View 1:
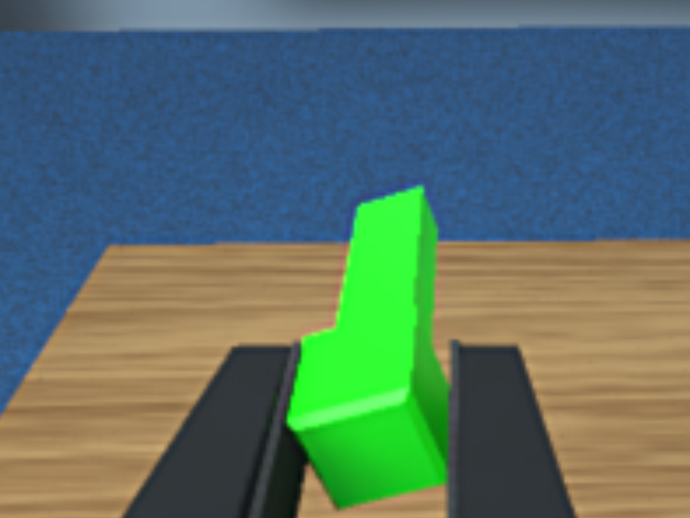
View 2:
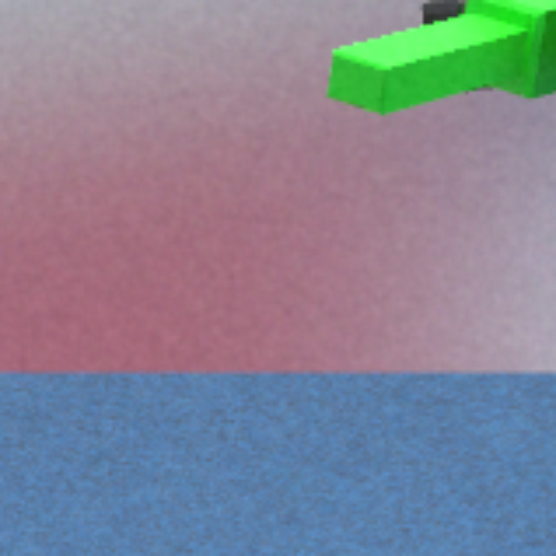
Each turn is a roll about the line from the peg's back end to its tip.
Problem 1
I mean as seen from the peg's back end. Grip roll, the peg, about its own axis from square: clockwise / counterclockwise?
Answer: counterclockwise
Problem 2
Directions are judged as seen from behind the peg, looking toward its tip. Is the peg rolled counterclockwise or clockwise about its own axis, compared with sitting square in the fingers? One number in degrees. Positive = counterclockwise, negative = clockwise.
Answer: +18
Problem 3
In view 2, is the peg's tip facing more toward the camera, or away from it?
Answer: toward
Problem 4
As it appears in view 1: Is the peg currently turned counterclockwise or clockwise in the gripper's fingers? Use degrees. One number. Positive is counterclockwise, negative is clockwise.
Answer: +18
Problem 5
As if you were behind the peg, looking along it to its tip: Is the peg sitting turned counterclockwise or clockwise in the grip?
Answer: counterclockwise
